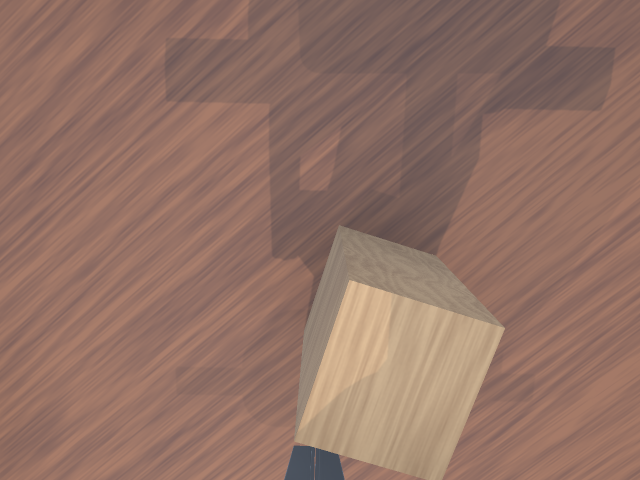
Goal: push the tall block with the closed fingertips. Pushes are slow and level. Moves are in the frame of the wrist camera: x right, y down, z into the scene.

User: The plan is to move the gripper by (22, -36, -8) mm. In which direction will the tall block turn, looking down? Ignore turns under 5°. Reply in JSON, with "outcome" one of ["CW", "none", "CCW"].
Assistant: {"outcome": "CCW"}
